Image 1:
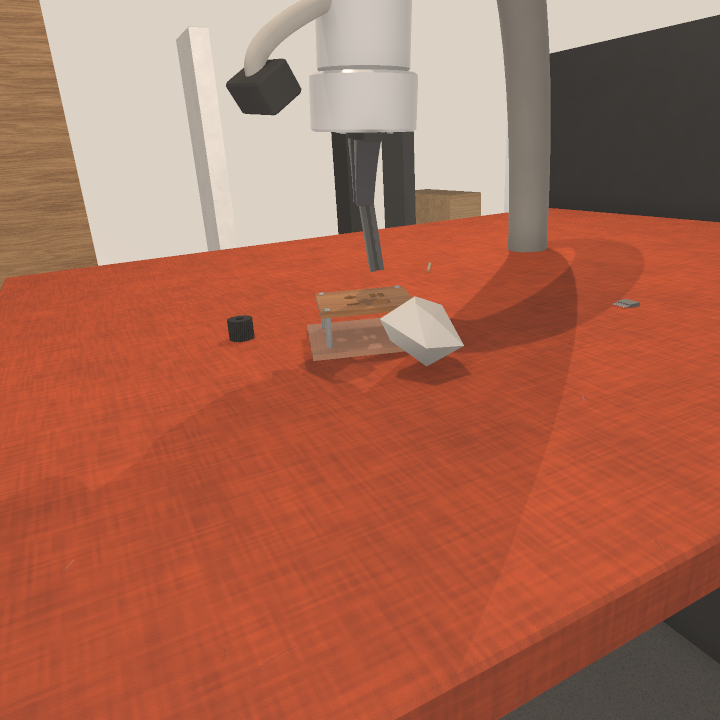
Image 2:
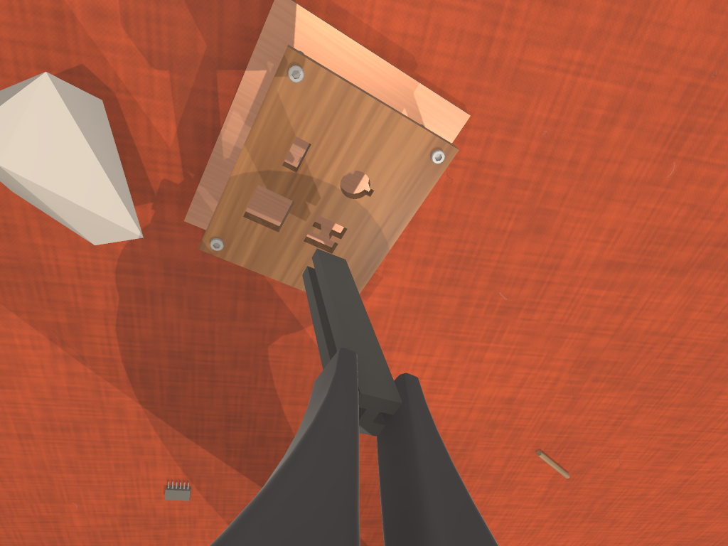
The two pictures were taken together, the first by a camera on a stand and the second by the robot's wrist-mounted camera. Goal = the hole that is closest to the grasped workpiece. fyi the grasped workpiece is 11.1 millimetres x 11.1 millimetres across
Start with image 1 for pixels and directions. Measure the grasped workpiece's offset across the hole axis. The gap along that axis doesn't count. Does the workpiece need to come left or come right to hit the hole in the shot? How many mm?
Left, 1.1 mm
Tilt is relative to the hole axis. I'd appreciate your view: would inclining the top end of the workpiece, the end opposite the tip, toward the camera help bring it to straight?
Yes
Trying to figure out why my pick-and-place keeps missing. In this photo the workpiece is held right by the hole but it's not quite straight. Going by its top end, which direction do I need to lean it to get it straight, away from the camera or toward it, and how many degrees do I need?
Toward the camera, 5°
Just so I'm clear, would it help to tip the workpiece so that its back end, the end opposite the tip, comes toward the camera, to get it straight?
Yes
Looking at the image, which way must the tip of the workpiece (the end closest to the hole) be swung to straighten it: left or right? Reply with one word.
left
